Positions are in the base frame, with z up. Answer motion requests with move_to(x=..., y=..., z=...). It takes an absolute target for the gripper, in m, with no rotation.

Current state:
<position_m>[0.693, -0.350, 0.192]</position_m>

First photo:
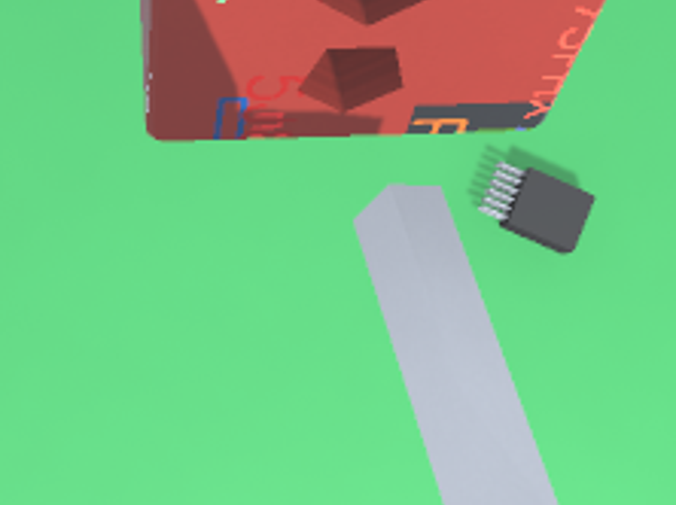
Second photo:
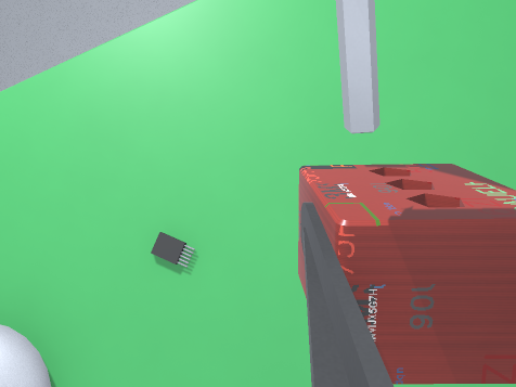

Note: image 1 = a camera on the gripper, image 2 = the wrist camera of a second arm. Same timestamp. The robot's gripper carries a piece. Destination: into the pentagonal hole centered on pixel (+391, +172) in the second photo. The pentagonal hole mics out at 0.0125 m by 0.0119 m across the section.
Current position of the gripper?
[0.693, -0.350, 0.192]
